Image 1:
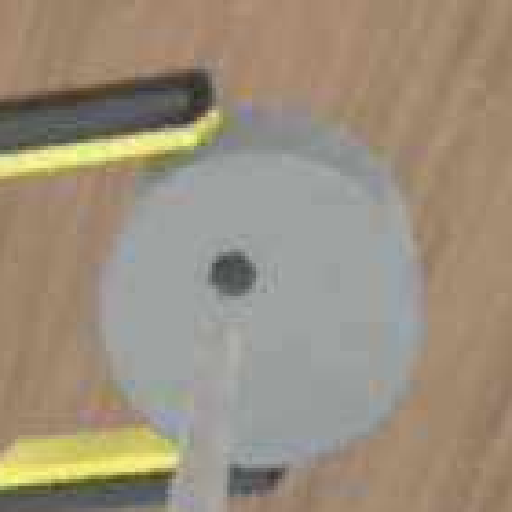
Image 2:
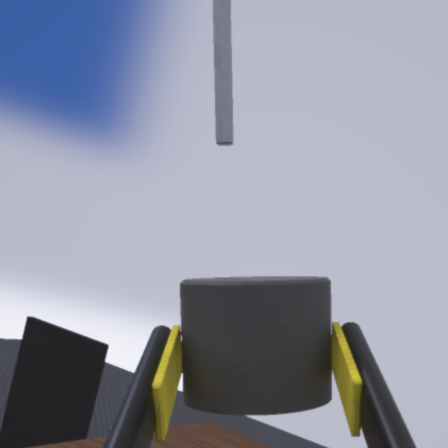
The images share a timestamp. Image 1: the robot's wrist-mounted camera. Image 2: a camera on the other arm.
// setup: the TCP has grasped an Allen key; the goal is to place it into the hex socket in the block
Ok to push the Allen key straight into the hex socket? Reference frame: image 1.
No. Roll the Allen key 8° counterclockwise, as seen from its rear end. Shift the Allen key 1.5 mm down in the image. Then push it straight in.
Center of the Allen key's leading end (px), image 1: [220, 338]
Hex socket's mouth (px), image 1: [232, 275]
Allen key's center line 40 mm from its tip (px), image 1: [197, 496]
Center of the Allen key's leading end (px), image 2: [224, 144]
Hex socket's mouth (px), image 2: [234, 279]
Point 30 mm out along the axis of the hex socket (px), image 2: [231, 133]
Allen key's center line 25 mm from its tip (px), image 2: [222, 19]
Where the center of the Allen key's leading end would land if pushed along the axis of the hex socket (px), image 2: [227, 279]
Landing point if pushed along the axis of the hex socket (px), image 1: [231, 260]
